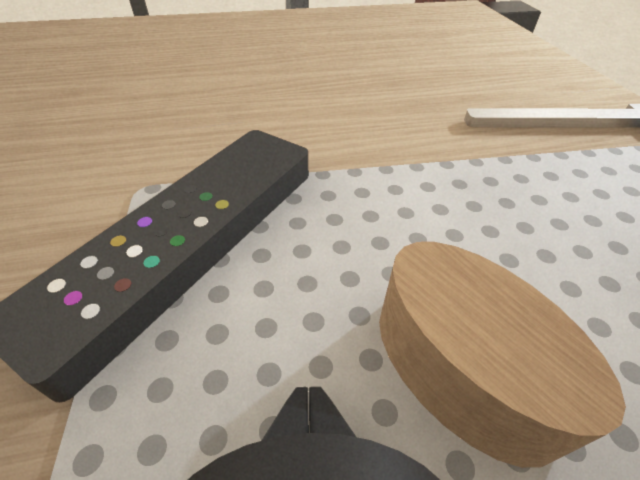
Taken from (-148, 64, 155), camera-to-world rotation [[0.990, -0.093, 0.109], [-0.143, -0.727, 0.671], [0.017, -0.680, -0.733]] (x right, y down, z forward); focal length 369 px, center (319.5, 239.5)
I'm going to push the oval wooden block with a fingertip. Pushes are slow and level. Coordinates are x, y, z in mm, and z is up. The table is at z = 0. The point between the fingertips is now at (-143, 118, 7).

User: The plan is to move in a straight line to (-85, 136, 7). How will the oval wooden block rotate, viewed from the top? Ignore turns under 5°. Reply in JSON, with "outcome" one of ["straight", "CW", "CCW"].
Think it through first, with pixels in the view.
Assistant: The push goes from (308, 393) to (433, 333).
In the view, it goes mostly right.
The center of mass is at (475, 346). Projected to the push's height, it's at (465, 360).
The push's line passes above the center of mass.
Pushing right, above the center of mass, turns it clockwise.
Answer: {"outcome": "CW"}

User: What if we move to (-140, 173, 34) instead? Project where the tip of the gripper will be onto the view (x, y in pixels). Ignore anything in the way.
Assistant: (298, 244)
